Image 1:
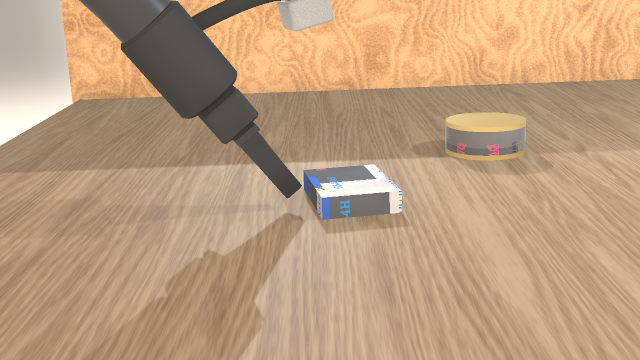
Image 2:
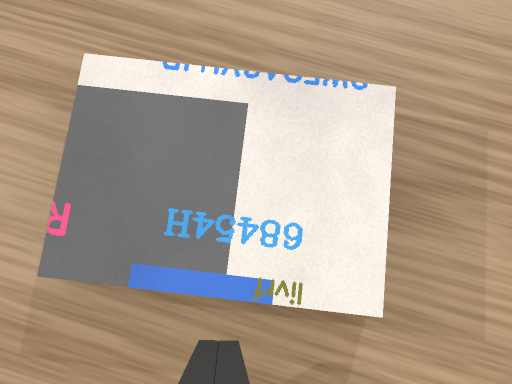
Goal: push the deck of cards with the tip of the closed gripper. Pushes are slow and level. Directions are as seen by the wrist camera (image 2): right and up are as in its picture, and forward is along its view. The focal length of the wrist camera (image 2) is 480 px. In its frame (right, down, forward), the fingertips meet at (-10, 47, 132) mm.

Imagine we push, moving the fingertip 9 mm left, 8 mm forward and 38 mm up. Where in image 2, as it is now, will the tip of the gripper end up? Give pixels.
(191, 222)

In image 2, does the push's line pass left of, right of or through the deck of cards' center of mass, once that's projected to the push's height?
Left of it

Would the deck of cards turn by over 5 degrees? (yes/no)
yes

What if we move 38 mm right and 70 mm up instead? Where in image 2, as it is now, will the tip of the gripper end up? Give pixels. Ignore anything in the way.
(357, 106)
